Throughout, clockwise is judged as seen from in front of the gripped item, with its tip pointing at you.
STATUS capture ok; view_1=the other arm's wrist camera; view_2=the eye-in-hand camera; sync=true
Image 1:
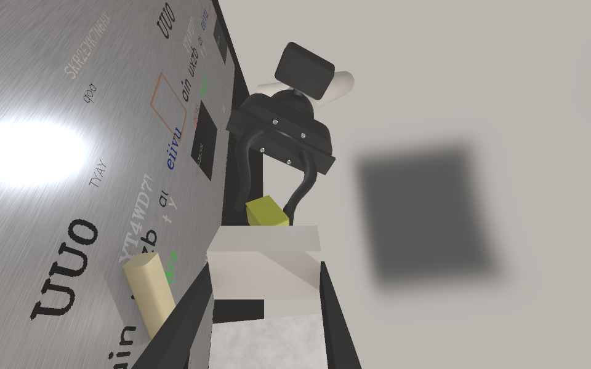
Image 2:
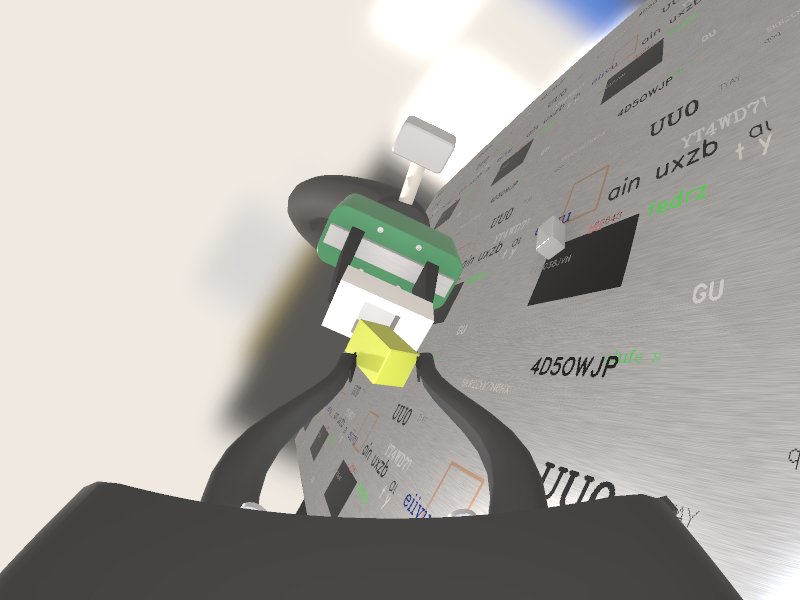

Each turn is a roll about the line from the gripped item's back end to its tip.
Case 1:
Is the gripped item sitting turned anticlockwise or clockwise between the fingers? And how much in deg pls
anticlockwise, 31°

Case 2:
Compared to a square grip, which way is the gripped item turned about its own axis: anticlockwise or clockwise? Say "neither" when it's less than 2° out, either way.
anticlockwise

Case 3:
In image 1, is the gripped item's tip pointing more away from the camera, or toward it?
toward
